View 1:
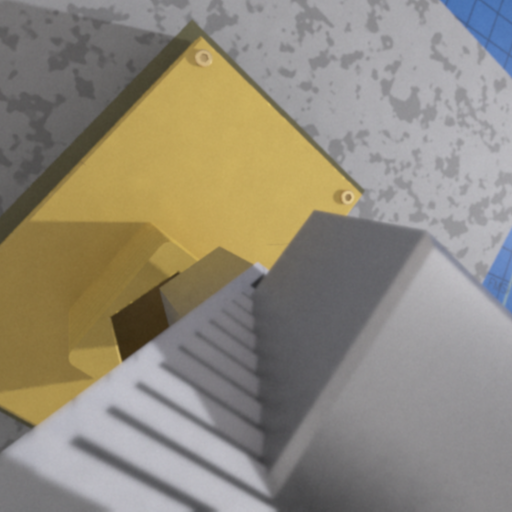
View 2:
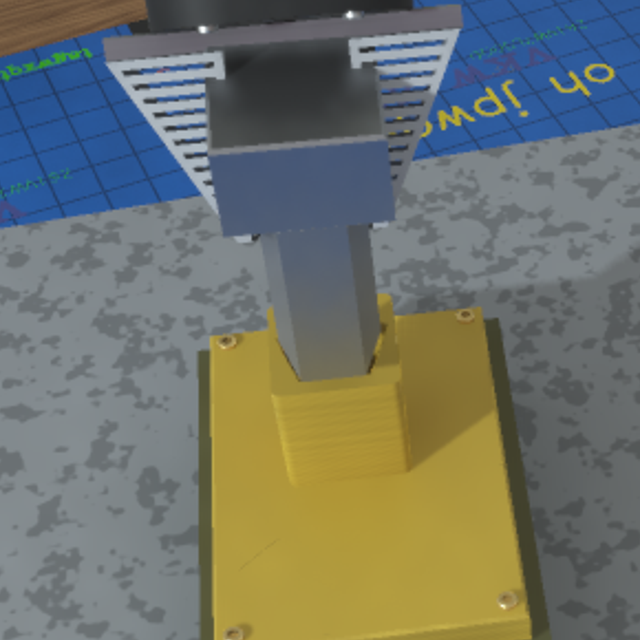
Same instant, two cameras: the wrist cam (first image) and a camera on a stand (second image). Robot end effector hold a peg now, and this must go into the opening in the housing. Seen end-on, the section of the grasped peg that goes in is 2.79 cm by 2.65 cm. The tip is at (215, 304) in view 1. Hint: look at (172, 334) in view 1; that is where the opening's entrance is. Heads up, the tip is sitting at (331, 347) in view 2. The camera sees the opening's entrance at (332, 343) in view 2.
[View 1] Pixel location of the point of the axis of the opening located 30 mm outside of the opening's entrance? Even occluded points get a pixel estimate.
(197, 381)
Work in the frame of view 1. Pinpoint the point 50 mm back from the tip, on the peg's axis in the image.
(295, 379)
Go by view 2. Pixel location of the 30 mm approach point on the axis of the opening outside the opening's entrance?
(319, 263)
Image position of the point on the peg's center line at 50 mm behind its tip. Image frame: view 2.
(310, 209)
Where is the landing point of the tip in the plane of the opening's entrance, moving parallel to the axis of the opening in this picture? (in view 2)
(336, 376)
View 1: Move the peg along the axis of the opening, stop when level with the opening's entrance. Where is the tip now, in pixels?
(204, 292)
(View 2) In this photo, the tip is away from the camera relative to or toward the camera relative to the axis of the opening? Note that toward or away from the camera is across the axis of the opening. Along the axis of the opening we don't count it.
Toward
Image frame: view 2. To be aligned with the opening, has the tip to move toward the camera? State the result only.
No
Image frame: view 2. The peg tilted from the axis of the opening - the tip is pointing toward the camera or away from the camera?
Away
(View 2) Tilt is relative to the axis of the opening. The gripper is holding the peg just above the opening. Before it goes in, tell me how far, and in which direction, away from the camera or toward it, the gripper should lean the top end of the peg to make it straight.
1.9 degrees, away from the camera
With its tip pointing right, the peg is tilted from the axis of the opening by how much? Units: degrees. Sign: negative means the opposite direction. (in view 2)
-0.9
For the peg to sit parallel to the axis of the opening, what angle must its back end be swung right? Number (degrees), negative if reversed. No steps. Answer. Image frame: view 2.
-0.9
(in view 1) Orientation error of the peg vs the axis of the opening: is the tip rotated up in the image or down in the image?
Down
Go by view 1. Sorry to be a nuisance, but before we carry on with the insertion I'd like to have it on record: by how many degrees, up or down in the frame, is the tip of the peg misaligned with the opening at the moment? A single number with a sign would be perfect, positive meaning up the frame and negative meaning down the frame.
-2.0°
